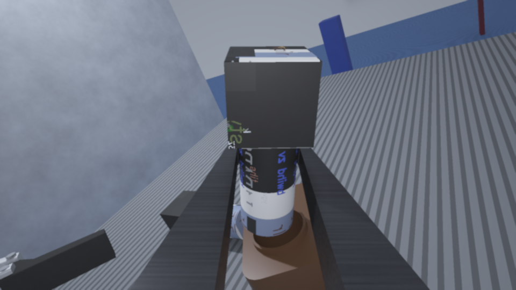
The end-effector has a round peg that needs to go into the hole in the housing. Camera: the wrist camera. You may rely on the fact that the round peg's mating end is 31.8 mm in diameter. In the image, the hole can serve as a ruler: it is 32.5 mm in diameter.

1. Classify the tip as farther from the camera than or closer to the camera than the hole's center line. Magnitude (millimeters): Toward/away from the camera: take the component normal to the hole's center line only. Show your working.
Tip at (266, 217), hole at (277, 226)
Gap along the axis ≈ 7.0 mm
Pushed straight in, it lands at (270, 225)
Its miss has a component of 4.1 px farther from the camera
Scale that way ≈ 1.05 px/mm
Offset = 4.1 / 1.05 = 3.9 mm
Answer: Farther, 3.9 mm
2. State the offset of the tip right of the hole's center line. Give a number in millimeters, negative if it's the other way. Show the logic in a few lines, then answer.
Tip at (266, 217), hole at (277, 226)
Gap along the axis ≈ 7.0 mm
Pushed straight in, it lands at (270, 225)
Its miss has a component of 5.7 px left
Scale that way ≈ 1.61 px/mm
Offset = 5.7 / 1.61 = 3.5 mm
Answer: -3.5
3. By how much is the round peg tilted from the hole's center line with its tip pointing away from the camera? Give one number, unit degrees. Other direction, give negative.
8
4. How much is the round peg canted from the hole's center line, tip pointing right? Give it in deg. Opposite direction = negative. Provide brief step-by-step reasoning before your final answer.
Tip at (266, 217)
50 mm back along its center line: (268, 145)
If it were straight, that would be at (235, 149)
The difference has a component of 31.5 px right
At about 1.84 px/mm, that's 31.5 / 1.84 = 17.1 mm
Its tail end leans asin(17.1 / 50) = 20° that way, so its tip points left
Answer: -20
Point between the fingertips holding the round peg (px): (267, 142)
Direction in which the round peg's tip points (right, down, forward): [0.00, 0.89, 0.46]
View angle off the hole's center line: 51°
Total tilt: 21°
